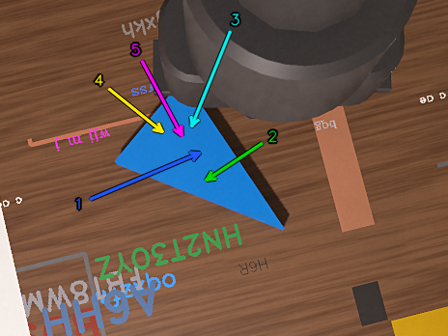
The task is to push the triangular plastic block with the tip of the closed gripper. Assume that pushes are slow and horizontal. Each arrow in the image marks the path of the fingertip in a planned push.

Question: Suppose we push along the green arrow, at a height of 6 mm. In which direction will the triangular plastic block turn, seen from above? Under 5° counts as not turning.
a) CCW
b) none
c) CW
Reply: c
